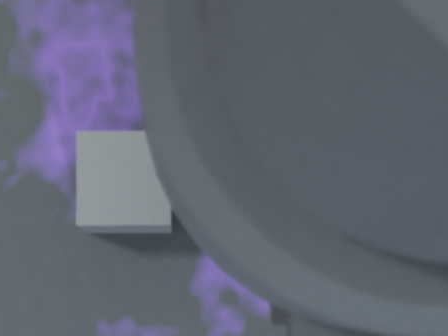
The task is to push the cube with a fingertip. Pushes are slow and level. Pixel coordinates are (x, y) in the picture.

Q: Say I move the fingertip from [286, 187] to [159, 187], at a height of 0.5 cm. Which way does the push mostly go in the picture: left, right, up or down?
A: left

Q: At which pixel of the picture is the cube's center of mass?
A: [126, 184]

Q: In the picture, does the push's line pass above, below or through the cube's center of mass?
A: Through it

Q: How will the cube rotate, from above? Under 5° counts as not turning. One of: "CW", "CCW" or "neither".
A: neither
